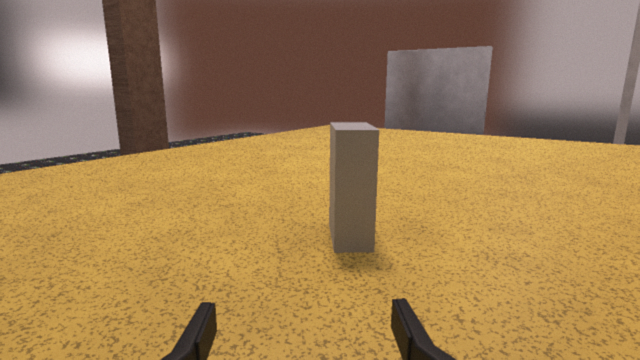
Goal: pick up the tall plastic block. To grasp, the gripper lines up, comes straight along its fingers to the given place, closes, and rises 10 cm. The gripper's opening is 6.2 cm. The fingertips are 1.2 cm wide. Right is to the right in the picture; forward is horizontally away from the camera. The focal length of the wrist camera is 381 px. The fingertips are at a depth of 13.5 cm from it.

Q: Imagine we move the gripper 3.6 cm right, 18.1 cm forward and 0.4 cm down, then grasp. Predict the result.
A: It's held firmly, and lifts cleanly.

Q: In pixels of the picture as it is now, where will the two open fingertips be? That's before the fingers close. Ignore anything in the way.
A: (319, 190) and (394, 190)

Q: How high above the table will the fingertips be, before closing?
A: 4.5 cm

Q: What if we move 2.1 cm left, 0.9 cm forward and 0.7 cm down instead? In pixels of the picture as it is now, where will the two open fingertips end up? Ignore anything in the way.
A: (168, 318) and (331, 314)

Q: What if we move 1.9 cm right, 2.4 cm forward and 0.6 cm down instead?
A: (279, 296) and (426, 293)
